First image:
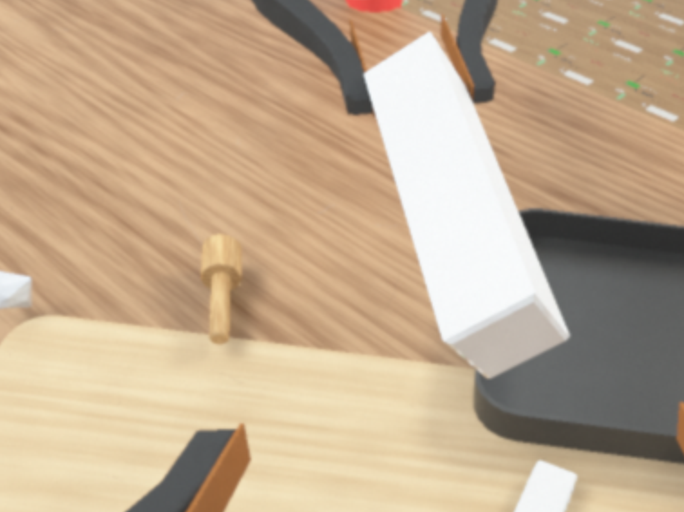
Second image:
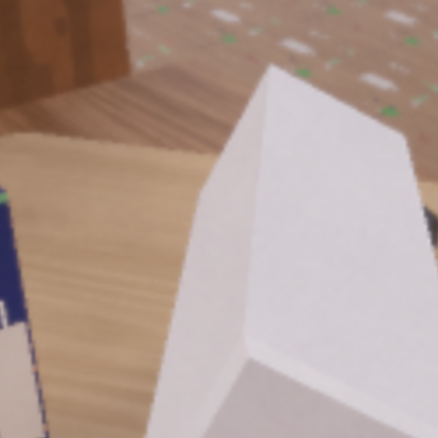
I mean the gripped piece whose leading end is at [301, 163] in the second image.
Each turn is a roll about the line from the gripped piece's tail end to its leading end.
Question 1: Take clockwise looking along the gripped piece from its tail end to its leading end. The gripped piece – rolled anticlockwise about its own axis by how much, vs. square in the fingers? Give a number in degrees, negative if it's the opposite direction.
-31
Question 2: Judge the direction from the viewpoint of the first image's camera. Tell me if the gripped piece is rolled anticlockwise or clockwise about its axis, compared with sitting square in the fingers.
anticlockwise
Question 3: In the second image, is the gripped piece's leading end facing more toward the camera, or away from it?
away
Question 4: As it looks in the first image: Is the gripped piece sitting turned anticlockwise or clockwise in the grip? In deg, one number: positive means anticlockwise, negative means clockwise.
31
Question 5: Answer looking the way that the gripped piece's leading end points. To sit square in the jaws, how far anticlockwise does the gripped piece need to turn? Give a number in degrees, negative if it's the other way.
31
